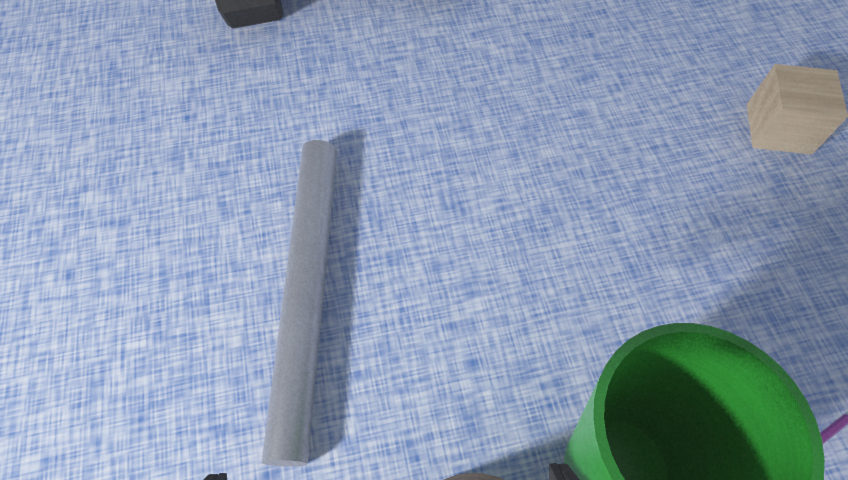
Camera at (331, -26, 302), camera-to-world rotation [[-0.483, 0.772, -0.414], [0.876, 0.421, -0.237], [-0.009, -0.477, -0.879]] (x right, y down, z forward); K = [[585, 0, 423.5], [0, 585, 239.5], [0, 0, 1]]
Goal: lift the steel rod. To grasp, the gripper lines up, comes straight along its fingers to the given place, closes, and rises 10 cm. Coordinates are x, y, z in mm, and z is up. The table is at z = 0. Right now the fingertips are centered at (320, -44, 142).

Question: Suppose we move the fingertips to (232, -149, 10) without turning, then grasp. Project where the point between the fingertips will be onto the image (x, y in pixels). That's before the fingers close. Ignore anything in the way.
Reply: (319, 260)

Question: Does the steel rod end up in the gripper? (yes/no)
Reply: yes

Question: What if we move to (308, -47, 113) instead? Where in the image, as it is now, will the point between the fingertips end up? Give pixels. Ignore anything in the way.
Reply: (404, 444)

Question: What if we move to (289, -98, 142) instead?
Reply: (284, 287)
